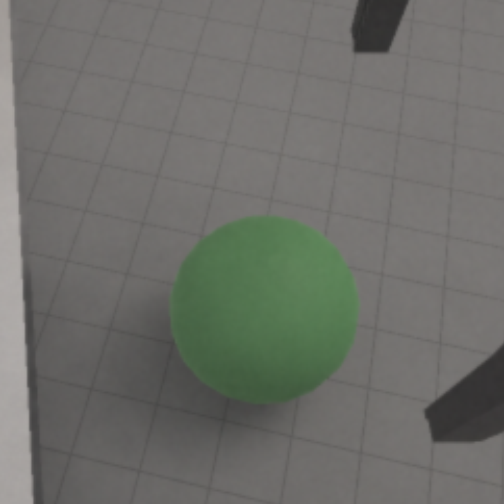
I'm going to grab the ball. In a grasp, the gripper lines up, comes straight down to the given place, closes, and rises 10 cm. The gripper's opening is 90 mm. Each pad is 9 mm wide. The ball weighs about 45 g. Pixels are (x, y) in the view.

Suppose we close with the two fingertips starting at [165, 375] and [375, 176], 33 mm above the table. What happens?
It's held firmly, and lifts cleanly.
